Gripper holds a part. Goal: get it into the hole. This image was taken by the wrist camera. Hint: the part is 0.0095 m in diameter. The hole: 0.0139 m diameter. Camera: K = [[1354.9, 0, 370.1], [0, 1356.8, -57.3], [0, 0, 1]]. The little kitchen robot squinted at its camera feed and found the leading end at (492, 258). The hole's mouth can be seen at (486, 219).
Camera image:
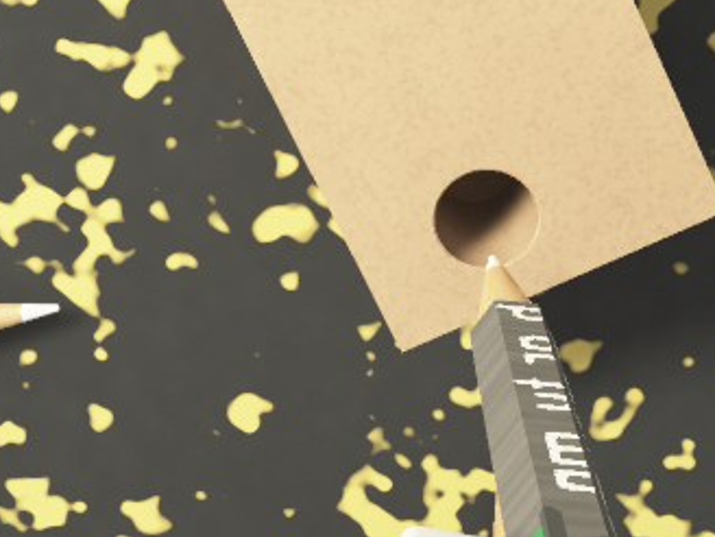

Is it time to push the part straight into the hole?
No. Swing the part's rear end 2° away from the camera, pivoting on its leading end. Then guide it straight in.
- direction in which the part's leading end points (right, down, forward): [0.00, -0.15, 0.99]
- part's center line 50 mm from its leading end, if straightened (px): (542, 492)
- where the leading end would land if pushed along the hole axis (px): (485, 226)
